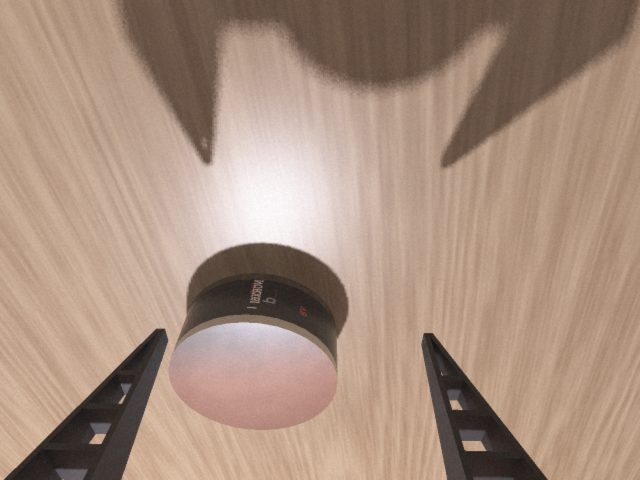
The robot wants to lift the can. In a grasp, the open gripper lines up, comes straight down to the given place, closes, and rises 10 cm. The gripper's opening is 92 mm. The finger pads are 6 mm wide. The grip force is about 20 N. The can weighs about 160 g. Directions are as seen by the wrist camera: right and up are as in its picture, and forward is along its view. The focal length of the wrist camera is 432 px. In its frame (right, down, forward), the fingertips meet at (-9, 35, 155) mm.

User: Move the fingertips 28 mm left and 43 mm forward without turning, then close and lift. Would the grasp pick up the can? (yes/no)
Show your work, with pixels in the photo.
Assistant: Open fingertips: (139, 315) and (340, 318)
Their height above the table: 31 mm
Way in: clear.
The fingers overlap it by 4 mm from their tips.
They only catch its edge, so the first finger pushes it aside.
Answer: no
